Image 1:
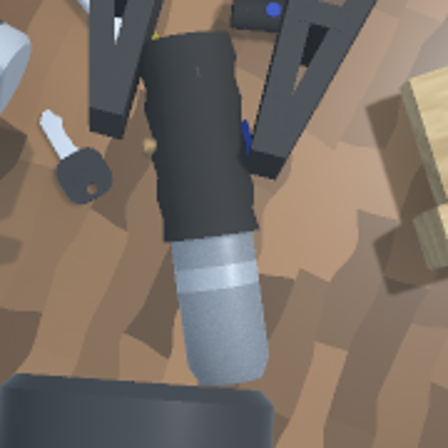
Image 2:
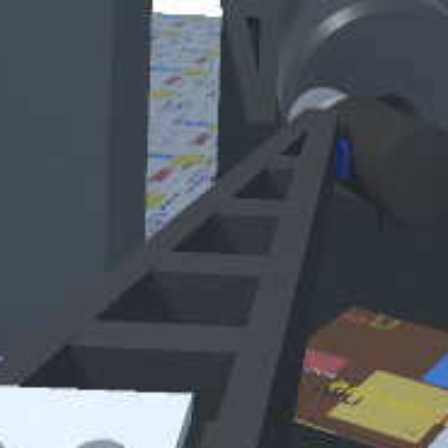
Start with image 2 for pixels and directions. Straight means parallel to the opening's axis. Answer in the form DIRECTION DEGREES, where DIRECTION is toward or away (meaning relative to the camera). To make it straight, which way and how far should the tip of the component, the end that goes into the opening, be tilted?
toward 3
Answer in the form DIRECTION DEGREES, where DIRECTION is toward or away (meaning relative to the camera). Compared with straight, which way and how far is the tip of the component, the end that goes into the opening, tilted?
away 3
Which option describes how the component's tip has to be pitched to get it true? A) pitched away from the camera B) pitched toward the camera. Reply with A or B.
B
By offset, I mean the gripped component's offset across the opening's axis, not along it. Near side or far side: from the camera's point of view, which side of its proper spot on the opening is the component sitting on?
Near side
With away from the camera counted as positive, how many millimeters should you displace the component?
6.7 mm
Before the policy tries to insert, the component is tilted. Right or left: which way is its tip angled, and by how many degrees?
Left, 15 degrees
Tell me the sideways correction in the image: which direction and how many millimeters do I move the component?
Right, 10.7 mm
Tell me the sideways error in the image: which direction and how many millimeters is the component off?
Left, 10.7 mm
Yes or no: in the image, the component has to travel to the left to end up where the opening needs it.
No
